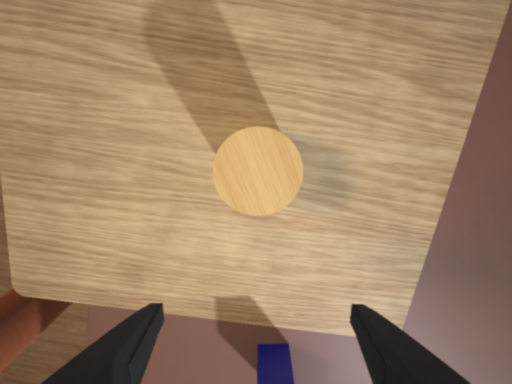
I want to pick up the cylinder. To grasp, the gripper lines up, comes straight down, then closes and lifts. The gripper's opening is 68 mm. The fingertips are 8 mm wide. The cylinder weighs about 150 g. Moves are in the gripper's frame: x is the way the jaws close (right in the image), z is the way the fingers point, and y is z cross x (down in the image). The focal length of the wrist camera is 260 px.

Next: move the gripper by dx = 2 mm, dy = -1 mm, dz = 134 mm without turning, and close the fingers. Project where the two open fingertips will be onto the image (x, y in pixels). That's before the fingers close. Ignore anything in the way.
(219, 203) and (298, 203)

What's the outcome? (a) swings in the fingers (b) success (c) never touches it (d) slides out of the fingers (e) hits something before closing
d

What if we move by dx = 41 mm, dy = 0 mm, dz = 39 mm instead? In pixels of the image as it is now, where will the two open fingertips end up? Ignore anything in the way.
(270, 259) and (404, 259)
